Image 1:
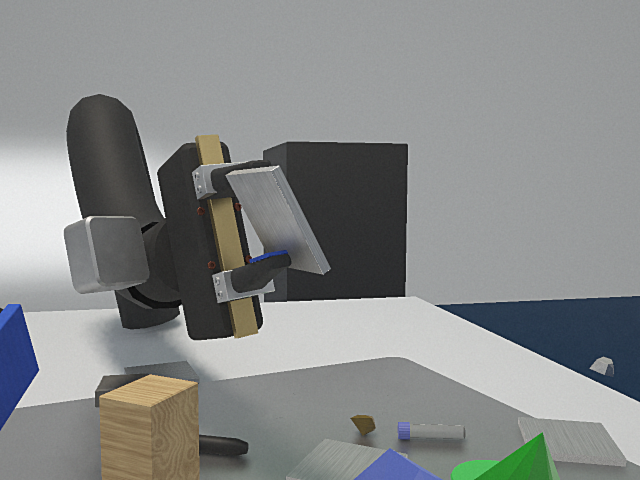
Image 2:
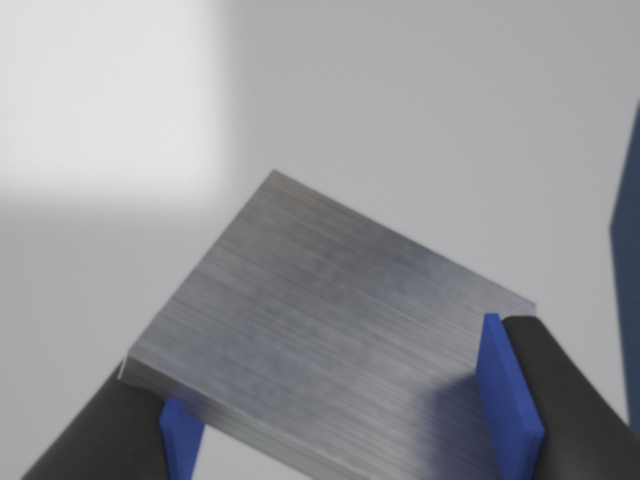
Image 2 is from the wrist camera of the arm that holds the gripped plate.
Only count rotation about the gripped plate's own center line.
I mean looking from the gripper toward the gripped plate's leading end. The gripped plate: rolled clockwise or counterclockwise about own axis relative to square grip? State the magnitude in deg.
Clockwise, 23°
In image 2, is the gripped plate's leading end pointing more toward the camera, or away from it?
Away
